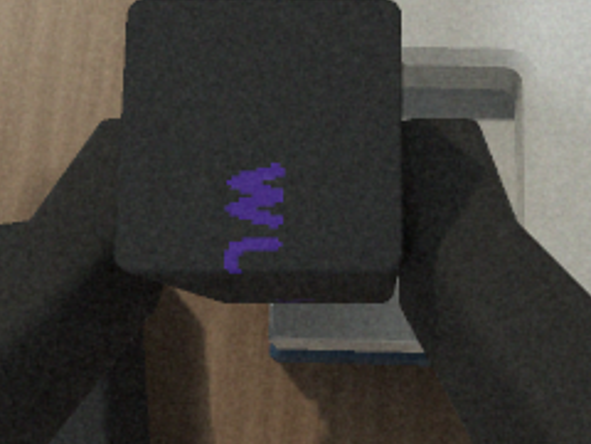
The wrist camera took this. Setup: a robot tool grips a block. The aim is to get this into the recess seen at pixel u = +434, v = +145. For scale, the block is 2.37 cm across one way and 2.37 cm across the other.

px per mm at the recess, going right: 7.2
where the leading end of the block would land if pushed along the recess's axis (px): (306, 218)
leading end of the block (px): (304, 213)
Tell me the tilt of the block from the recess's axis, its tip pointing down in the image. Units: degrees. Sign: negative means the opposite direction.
-5
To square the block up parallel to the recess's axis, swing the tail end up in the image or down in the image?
up
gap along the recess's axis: 3.1 mm
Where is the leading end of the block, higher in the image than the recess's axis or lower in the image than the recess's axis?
lower
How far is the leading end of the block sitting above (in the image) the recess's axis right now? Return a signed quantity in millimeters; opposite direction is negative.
-10.2
